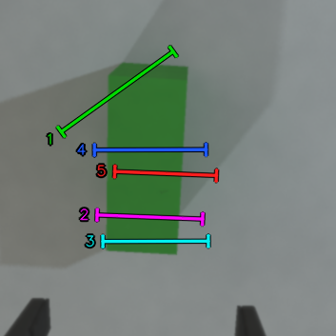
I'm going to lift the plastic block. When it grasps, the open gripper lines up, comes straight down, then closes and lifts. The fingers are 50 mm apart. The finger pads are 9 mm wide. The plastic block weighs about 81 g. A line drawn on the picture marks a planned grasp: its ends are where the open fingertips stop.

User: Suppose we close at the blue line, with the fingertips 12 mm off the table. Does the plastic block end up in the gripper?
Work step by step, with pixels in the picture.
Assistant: Open fingertips: (94, 150) and (206, 149)
Way in: clear.
The fingers overlap it by 30 mm from their tips.
Width at the pads: 29 mm
Once gripped, the pads press on it head-on.
Weight: about 81 g
Center of mass: (148, 155), 0 mm horizontally from the middle of where it's gripped
The pads can hold that.
Answer: Yes.
